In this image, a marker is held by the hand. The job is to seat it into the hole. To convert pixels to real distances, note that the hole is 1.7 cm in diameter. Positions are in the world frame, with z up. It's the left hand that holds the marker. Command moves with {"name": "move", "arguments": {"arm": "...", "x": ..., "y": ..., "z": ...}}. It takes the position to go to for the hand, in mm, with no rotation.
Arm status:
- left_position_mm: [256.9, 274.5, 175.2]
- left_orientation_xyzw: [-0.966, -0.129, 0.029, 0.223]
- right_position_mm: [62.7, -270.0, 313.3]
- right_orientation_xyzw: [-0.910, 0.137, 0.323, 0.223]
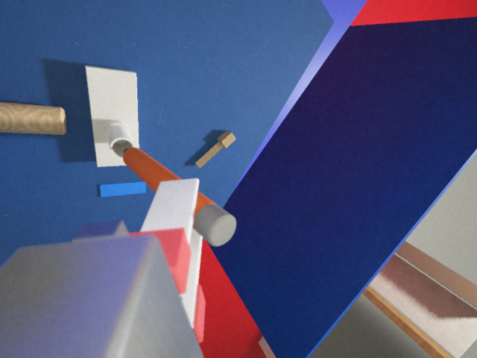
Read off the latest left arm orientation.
[-0.966, -0.129, 0.029, 0.223]

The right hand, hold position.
{"name": "move", "arguments": {"arm": "right", "x": 62.7, "y": -270.0, "z": 313.3}}
